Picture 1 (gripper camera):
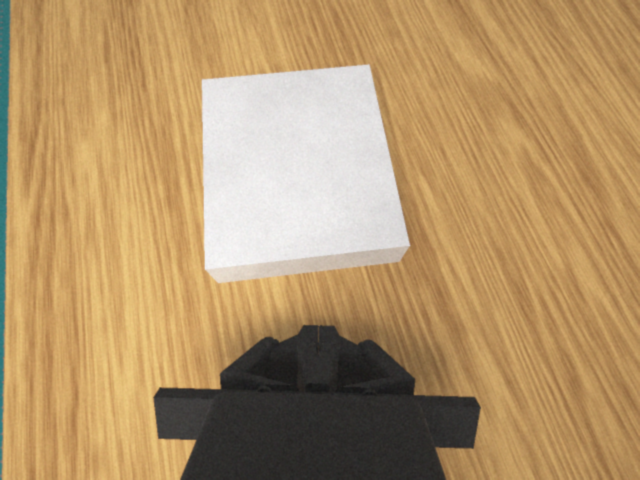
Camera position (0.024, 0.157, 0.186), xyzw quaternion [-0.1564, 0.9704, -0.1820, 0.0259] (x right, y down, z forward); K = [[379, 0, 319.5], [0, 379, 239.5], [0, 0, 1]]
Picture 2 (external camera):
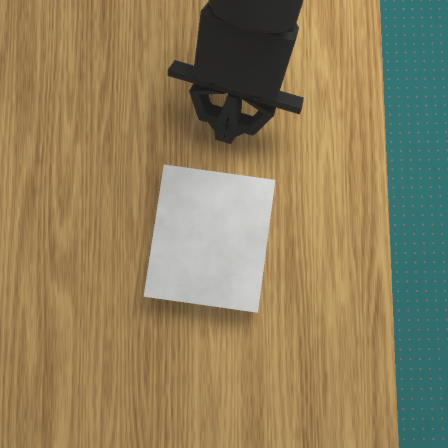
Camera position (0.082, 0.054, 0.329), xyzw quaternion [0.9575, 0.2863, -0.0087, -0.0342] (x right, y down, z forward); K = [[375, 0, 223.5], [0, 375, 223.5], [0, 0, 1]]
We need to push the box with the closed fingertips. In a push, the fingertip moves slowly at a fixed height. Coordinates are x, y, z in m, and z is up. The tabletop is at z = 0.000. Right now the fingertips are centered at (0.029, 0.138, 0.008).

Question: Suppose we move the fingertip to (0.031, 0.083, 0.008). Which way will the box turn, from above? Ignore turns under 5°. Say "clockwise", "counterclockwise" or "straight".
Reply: counterclockwise
